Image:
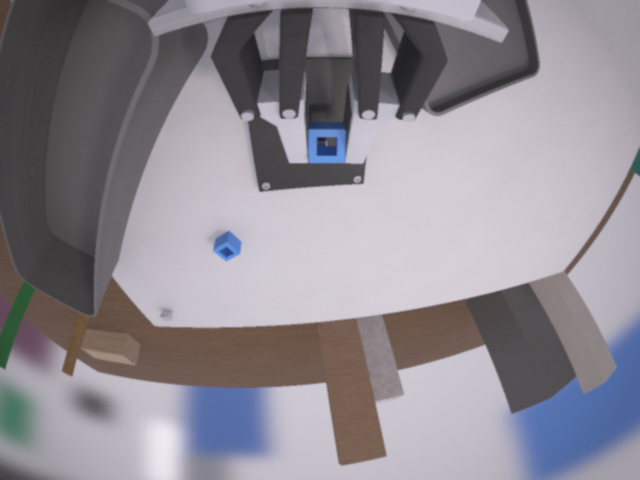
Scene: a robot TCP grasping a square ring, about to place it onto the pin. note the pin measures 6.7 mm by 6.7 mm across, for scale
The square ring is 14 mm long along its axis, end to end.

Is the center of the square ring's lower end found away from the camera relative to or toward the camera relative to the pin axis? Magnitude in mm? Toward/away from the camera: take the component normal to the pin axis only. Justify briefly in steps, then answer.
Leading end at (326, 137), pin at (320, 147)
Gap along the axis ≈ 1.5 mm
Pushed straight on, it lands at (325, 136)
Its miss has a component of 8.6 px toward the camera
Scale that way ≈ 1.79 px/mm
Offset = 8.6 / 1.79 = 4.8 mm
=> 4.8 mm toward
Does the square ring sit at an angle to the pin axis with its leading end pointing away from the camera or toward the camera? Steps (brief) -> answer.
If it were straight, the square ring would be seen about 23° from end-on
It's seen about 18° from end-on
Its back end leans 23 - 18 = 5° toward the camera, so its leading end points away from the camera
=> Away
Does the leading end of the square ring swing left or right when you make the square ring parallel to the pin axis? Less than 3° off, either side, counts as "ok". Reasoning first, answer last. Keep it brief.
Leading end at (326, 137)
10 mm back along its center line: (326, 144)
If it were straight, that would be at (329, 144)
The difference has a component of 2.3 px left
At about 2.18 px/mm, that's 2.3 / 2.18 = 1.1 mm
Its back end leans asin(1.1 / 10) = 6° that way, so its leading end points right
=> Left
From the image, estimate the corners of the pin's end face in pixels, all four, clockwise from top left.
(314, 142), (325, 142), (325, 151), (315, 152)
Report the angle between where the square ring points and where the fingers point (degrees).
56
